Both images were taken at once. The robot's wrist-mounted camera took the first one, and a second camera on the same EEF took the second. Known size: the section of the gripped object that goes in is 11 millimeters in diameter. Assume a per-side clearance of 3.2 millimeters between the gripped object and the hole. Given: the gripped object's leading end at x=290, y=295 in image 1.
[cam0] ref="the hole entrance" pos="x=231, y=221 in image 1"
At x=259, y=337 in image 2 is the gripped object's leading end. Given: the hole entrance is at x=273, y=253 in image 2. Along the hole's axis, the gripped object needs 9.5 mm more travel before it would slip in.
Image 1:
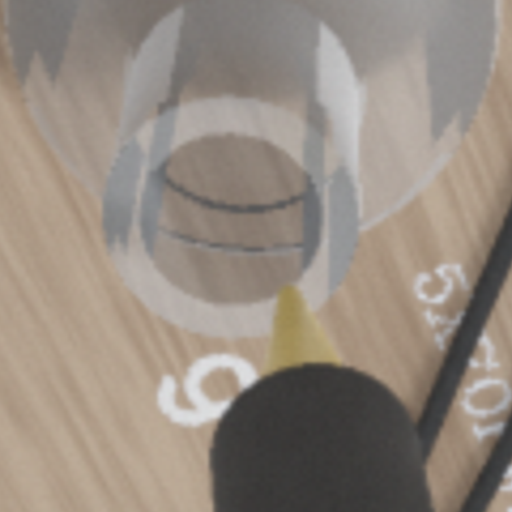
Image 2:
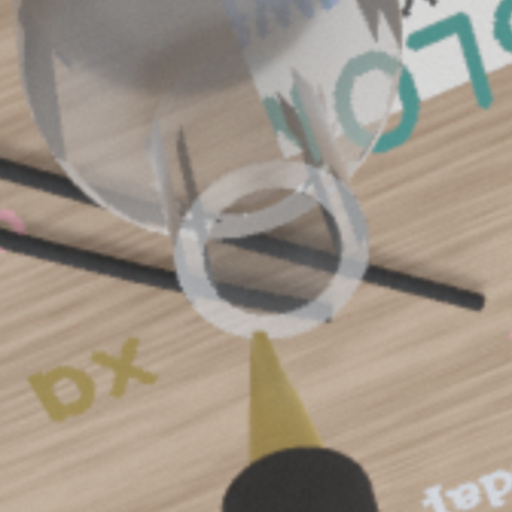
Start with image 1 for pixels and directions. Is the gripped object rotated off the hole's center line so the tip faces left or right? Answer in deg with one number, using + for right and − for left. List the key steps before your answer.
Tip at x=290, y=295
30 mm back along its center line: x=314, y=457
If it were straight, that would be at x=282, y=456
The difference has a component of 32.7 px right
At about 12.42 px/mm, that's 32.7 / 12.42 = 2.6 mm
Its tail end leans asin(2.6 / 30) = 5° that way, so its tip points left
So: -5
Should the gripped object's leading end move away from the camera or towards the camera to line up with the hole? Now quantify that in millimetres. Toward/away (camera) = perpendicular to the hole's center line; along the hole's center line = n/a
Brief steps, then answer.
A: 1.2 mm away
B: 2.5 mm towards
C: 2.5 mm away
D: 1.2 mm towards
Image 1: tip at x=290, y=295, hole at x=231, y=221
Image 2: tip at x=259, y=337, hole at x=273, y=253
Let g be the gap along the axis, d the offset away from image 1's camera, and s the offset to the right in image 1
s ≈ 6.0 mm
In image 1 it looks 5.9 mm out along the axis: 0.4 g + 0.92 d - 0.03 s = 5.9
In image 2 it looks 8.8 mm out along the axis: 0.51 g - 0.32 d + 0.8 s = 8.8
Solving: g = 9.4 mm, d = 2.5 mm
So: B
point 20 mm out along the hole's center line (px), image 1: x=221, y=315
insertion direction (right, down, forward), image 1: [0.00, -0.58, 0.82]
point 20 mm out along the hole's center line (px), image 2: x=299, y=342
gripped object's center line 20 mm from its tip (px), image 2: x=284, y=446
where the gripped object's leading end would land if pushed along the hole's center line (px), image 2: x=248, y=296
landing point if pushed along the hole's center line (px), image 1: x=292, y=251
